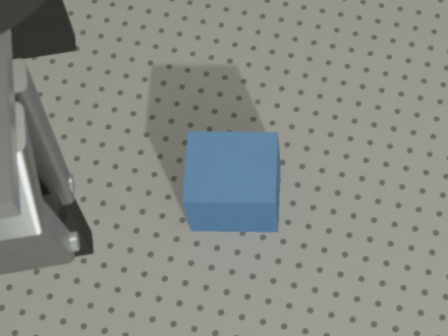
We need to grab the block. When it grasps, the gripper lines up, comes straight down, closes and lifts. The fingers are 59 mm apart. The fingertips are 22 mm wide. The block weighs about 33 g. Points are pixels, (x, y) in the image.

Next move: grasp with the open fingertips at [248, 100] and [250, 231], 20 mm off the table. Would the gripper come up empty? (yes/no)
no
